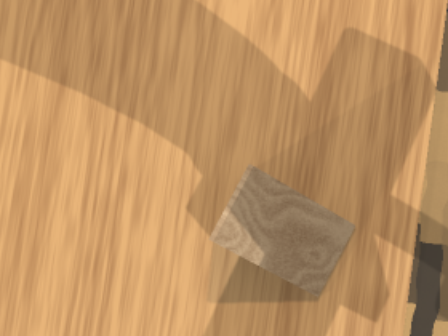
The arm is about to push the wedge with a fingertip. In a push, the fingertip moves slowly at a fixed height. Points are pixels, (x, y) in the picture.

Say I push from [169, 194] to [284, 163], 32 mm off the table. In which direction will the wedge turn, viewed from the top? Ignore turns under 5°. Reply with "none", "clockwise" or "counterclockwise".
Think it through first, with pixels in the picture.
In the picture, it goes mostly right.
The center of mass is at [269, 224].
The push's line passes above the center of mass.
Pushing right, above the center of mass, turns it clockwise.
Answer: clockwise
